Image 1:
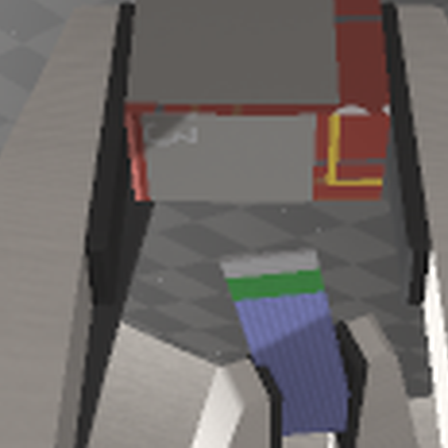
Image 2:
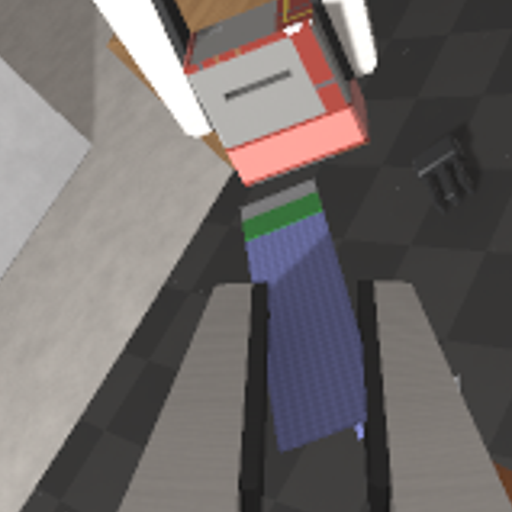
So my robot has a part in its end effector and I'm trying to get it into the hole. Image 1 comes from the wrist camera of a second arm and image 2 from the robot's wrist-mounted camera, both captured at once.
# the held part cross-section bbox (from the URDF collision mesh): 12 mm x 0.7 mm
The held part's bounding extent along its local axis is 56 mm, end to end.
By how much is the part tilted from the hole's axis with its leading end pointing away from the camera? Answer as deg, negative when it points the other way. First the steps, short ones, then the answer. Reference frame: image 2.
Leading end at (277, 195)
50 mm back along its center line: (323, 400)
If it were straight, that would be at (268, 429)
The difference has a component of 28.0 px toward the camera
At about 6.05 px/mm, that's 28.0 / 6.05 = 4.6 mm
Its tail end leans asin(4.6 / 50) = 5° that way, so its leading end points away from the camera
Final answer: 5

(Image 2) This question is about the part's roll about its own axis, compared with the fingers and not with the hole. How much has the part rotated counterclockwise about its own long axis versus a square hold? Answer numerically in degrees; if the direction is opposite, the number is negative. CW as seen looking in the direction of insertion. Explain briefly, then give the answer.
Across its leading end, its midline runs from (241, 210) to (314, 180)
Square in the fingers, that would run from (238, 198) to (316, 192)
So it's rolled about 21° counterclockwise
Final answer: 21

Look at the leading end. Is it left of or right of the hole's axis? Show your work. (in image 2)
Leading end at (277, 195), hole at (258, 85)
Gap along the axis ≈ 30.8 mm
Pushed straight in, it lands at (281, 101)
Its miss has a component of 23.8 px right
Scale that way ≈ 5.65 px/mm
Offset = 23.8 / 5.65 = 4.2 mm
Final answer: right

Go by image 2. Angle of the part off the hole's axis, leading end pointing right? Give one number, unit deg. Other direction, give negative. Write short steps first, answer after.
Leading end at (277, 195)
50 mm back along its center line: (323, 400)
If it were straight, that would be at (268, 429)
The difference has a component of 53.0 px right
At about 8.91 px/mm, that's 53.0 / 8.91 = 5.9 mm
Its tail end leans asin(5.9 / 50) = 7° that way, so its leading end points left
Final answer: -7

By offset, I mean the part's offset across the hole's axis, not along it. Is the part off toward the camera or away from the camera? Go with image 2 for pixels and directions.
away from the camera

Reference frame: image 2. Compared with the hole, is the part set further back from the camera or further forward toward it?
Further back

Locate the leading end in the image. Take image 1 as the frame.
(267, 255)

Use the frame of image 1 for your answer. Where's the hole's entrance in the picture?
(246, 145)

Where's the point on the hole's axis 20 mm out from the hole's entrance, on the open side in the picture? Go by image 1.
(247, 241)

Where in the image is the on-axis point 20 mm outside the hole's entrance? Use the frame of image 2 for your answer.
(253, 142)

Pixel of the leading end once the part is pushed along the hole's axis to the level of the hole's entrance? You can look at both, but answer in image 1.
(269, 113)

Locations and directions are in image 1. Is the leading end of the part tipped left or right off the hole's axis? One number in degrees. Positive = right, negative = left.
-9

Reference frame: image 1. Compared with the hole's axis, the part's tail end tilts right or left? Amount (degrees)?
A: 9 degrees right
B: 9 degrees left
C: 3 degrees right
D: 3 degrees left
A

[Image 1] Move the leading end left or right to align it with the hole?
left

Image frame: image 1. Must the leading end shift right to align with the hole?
no
